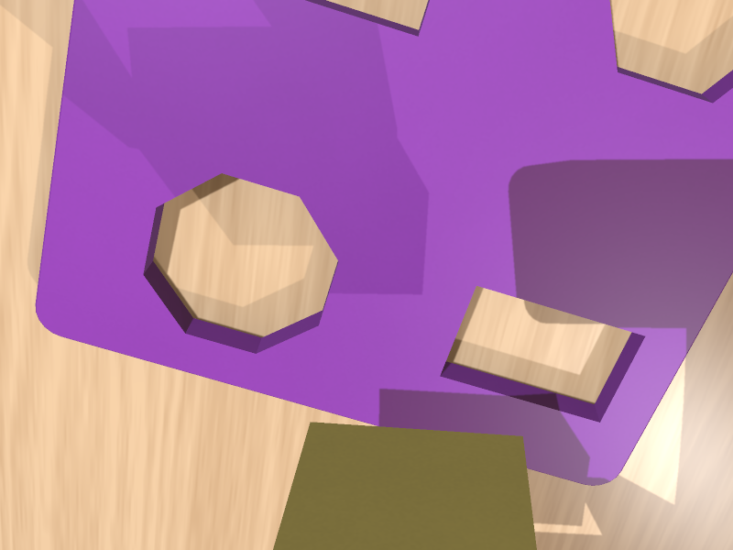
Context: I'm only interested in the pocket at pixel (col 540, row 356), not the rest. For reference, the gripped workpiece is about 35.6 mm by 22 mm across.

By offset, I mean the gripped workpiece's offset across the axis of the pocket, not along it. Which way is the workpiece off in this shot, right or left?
It's off to the left.

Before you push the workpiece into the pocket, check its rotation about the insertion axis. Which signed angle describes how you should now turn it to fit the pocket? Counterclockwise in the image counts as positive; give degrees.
-16°

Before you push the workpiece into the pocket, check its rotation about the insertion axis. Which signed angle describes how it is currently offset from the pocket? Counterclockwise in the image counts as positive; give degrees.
+16°

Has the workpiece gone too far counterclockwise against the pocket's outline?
Yes

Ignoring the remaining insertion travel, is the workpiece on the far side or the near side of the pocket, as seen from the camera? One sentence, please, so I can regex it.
It is on the far side.

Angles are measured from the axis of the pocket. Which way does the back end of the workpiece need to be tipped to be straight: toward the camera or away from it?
The back end needs to be tipped away from the camera.

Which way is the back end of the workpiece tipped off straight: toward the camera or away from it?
The back end is tipped toward the camera.

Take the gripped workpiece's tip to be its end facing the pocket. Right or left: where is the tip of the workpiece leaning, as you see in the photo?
right
